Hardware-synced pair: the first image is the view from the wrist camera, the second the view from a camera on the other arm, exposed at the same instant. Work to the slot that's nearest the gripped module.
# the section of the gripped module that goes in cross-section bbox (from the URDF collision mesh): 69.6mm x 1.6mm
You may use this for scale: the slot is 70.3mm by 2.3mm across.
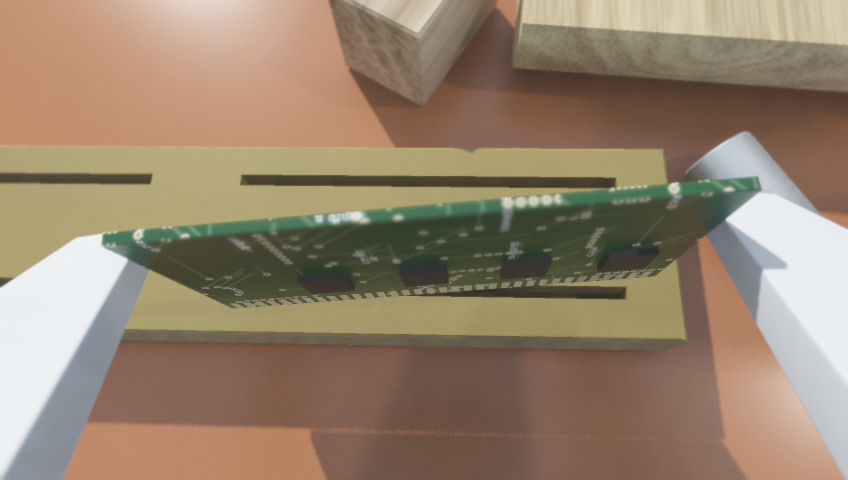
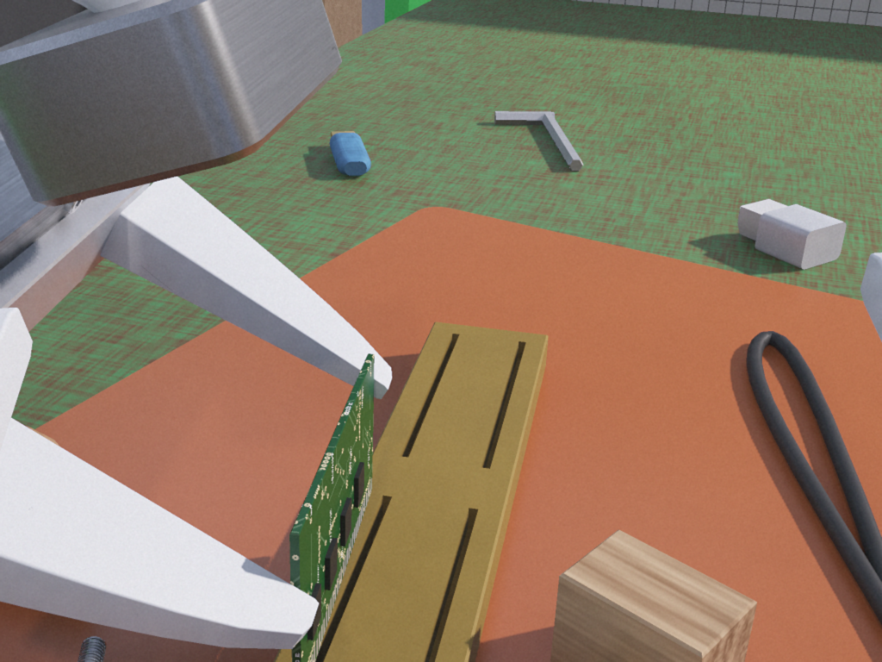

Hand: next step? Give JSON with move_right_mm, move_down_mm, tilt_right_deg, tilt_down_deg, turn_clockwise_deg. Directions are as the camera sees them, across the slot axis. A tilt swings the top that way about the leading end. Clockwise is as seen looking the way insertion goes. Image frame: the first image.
{"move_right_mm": -2.6, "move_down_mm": -1.0, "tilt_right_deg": 3, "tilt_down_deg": 0, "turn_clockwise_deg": 5}

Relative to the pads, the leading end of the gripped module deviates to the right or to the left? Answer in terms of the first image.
Right

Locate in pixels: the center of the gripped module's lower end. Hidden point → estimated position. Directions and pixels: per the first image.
(438, 288)

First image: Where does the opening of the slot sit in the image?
(423, 289)

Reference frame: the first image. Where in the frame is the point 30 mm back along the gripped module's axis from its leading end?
(422, 228)

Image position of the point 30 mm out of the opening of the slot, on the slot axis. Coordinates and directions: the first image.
(415, 234)

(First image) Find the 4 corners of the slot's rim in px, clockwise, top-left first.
(230, 280), (622, 286), (623, 299), (229, 293)

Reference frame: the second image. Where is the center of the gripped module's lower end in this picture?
(338, 580)

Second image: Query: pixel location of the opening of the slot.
(346, 593)

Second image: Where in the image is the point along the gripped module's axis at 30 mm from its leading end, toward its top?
(338, 452)

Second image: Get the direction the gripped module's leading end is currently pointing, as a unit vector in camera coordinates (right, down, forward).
[-0.04, 0.91, 0.40]

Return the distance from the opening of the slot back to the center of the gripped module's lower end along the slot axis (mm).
5 mm

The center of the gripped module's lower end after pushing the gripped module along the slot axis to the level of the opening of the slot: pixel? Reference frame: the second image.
(338, 600)

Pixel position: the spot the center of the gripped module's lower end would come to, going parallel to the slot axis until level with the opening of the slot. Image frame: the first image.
(438, 295)

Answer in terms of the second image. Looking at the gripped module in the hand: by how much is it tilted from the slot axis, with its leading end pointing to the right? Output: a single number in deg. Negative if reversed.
-1
